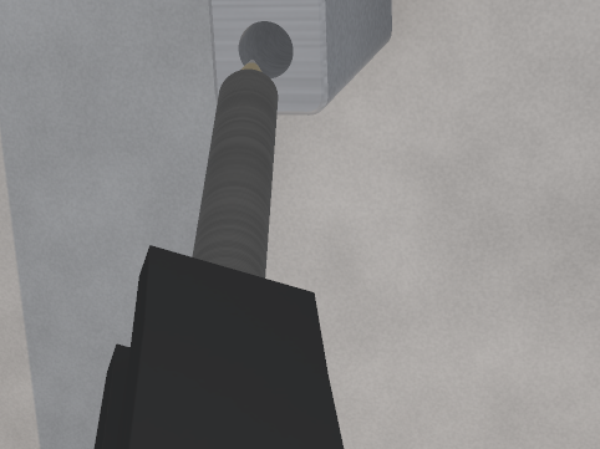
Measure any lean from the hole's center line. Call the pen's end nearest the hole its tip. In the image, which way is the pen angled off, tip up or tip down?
Tip up
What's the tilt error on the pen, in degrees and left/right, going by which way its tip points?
16° left
